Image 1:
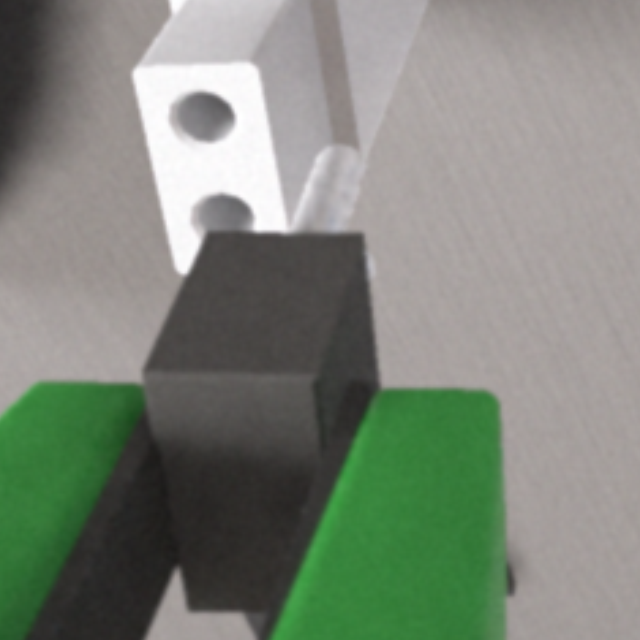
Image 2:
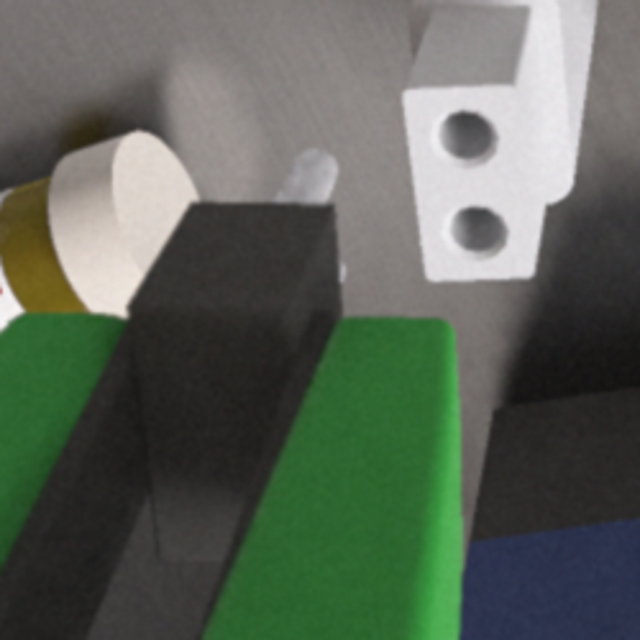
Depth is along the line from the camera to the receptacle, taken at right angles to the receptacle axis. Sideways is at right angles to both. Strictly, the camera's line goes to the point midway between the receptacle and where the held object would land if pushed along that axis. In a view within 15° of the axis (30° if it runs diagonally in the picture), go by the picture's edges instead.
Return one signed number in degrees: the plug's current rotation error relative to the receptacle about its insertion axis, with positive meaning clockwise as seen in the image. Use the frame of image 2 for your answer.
3
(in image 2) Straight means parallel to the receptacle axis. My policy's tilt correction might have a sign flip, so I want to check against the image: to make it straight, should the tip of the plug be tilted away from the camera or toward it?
The tip should be tilted toward the camera.
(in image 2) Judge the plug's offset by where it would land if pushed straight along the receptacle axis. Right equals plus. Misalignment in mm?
-9.6 mm
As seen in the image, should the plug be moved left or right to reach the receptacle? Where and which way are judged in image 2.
Right
